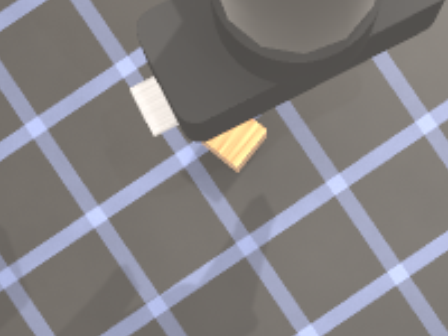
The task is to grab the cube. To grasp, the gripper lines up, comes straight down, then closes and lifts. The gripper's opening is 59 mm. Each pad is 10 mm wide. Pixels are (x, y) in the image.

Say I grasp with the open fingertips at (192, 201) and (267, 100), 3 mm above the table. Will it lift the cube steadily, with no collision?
Yes
